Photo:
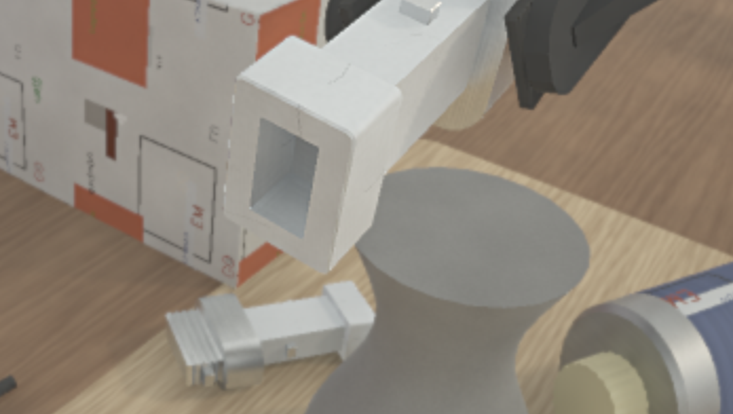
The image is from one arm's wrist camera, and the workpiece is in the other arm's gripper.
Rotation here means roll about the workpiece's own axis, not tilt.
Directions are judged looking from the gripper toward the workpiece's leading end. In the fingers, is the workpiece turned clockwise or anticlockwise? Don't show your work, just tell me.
anticlockwise
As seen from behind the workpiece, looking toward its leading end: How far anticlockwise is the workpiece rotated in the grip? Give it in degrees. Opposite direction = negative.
22
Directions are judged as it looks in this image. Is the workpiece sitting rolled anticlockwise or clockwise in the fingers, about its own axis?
clockwise
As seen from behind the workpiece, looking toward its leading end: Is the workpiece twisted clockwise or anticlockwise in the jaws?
anticlockwise
